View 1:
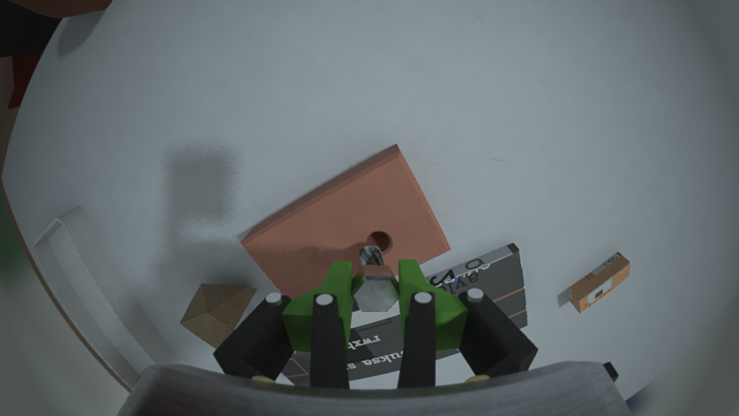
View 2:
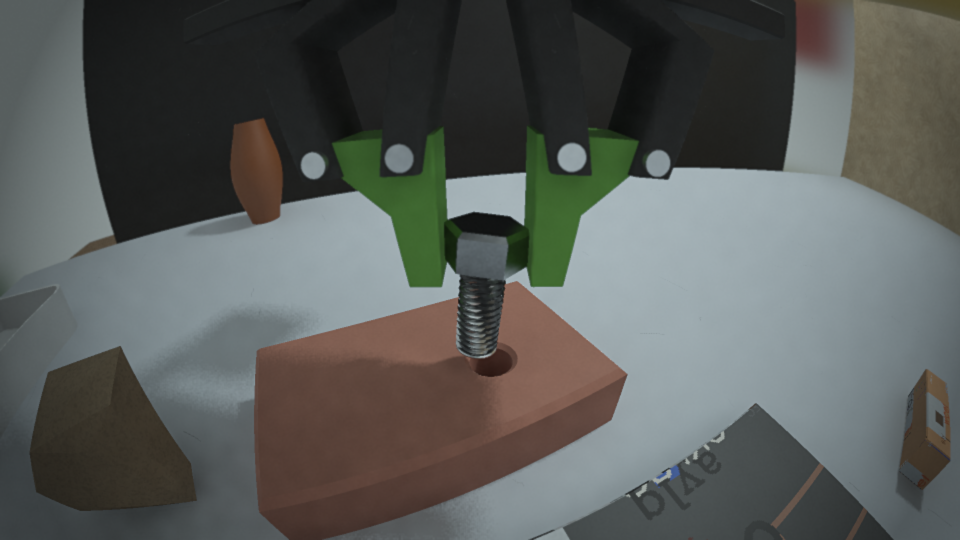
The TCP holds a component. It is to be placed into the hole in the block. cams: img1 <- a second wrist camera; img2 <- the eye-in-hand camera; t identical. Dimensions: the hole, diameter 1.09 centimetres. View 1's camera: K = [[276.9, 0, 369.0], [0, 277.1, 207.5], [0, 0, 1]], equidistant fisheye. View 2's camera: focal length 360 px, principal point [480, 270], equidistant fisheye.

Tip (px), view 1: [370, 254]
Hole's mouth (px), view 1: [378, 243]
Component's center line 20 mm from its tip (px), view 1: [373, 279]
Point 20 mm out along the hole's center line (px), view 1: [378, 268]
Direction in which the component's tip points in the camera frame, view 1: [-0.07, -0.33, 0.94]
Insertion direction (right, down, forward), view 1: [0.02, -0.37, 0.93]
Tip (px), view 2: [476, 346]
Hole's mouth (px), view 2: [491, 358]
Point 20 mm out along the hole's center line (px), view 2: [491, 290]
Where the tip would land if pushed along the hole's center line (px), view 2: [476, 364]
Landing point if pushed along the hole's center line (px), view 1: [370, 247]
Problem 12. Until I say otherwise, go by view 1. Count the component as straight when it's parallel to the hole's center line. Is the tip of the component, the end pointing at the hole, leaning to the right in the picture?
No
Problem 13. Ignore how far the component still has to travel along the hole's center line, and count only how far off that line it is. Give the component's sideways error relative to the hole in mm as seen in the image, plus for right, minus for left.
-3.5 mm
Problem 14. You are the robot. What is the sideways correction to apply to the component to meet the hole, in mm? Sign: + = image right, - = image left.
+3.5 mm
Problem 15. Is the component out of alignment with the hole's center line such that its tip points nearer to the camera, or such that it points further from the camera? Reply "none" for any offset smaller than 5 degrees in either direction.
none
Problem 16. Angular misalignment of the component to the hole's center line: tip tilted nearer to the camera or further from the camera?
Further
